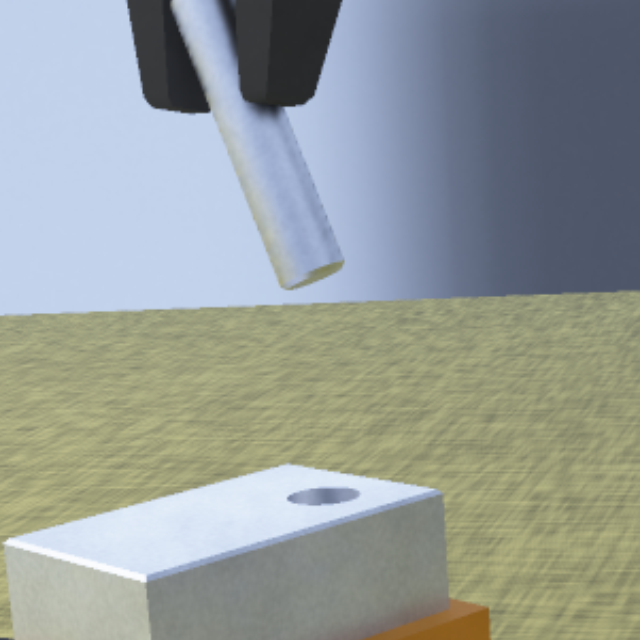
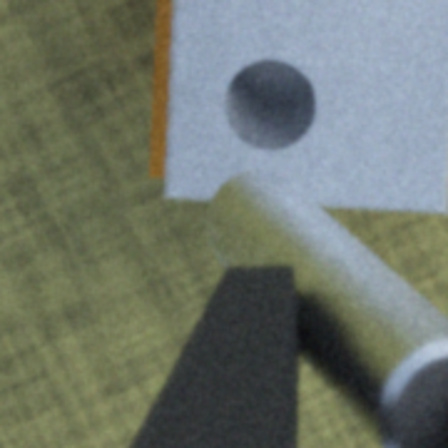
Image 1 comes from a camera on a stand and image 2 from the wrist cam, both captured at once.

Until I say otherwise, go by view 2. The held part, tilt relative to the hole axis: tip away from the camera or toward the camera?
Away
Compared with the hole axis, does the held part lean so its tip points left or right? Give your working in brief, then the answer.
Tip at (251, 217)
30 mm back along its center line: (389, 357)
If it were straight, that would be at (219, 395)
The difference has a component of 162.1 px right
At about 15.46 px/mm, that's 162.1 / 15.46 = 10.5 mm
Its rear end leans asin(10.5 / 30) = 20° that way, so its tip points left
Answer: Left
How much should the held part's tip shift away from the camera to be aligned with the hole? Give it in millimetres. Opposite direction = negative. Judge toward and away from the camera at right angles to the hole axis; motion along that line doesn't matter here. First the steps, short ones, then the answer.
View 2: tip at (251, 217), hole at (270, 105)
View 1: tip at (314, 279), hole at (324, 496)
Let g be the gap along the axis, d the offset away from view 2's camera, and s the offset to the right in view 2
s ≈ 0.1 mm
In view 2 it looks 9.2 mm out along the axis: 0.3 g + 0.95 d = 9.2
In view 1 it looks 26.7 mm out along the axis: 0.97 g + 0.13 d + 0.19 s = 26.7
Solving: g = 27.4 mm, d = 1.0 mm
Answer: -1.0
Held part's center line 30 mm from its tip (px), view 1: (226, 54)
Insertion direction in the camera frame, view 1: [0.10, 0.97, 0.22]
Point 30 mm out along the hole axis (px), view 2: (249, 218)
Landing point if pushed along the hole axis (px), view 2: (270, 114)
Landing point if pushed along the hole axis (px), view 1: (329, 494)
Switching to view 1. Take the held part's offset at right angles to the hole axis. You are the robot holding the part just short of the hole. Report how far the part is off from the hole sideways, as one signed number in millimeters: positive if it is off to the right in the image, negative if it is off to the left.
+0.7 mm
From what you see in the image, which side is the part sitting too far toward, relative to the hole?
The right
